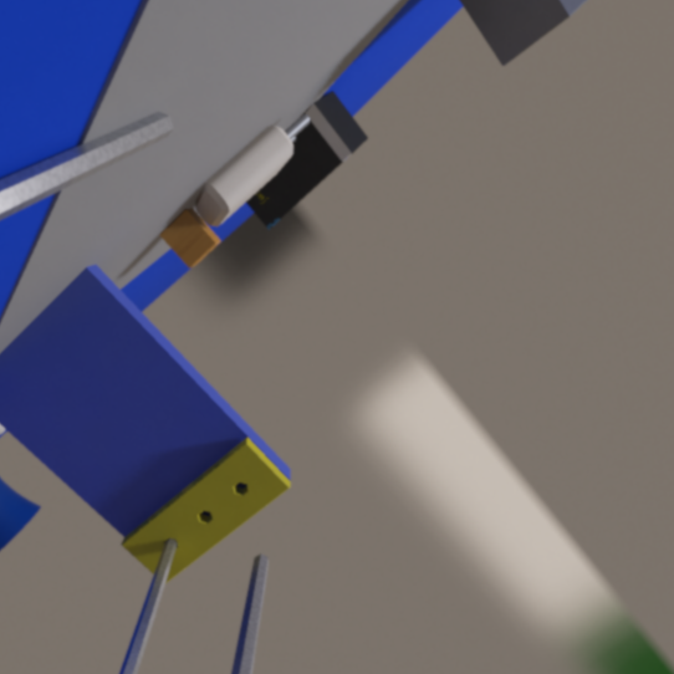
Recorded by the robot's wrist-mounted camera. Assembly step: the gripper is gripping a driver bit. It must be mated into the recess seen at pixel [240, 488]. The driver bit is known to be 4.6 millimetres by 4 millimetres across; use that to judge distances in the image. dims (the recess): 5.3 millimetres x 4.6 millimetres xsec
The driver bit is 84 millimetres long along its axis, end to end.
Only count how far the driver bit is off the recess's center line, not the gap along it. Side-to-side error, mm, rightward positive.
9 mm

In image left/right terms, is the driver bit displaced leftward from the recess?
No

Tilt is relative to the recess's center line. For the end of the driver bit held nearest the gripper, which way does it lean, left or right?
left

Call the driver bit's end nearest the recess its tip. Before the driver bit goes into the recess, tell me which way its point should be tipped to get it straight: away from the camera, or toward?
Toward

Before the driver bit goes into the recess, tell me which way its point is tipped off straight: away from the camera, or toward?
Away

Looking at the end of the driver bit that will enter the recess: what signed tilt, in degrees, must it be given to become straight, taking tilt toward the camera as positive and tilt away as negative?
5°

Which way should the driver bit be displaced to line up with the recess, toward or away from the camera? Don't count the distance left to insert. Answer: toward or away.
toward

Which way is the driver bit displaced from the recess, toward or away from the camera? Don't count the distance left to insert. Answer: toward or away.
away

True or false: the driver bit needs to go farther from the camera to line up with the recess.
False
